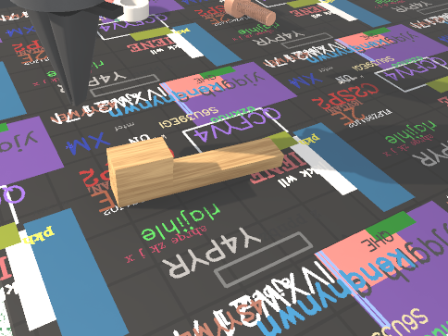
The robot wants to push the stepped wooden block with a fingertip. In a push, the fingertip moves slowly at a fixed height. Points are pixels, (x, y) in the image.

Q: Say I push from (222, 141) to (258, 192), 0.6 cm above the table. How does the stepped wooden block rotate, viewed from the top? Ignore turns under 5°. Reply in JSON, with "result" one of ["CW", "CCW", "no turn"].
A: {"result": "CW"}
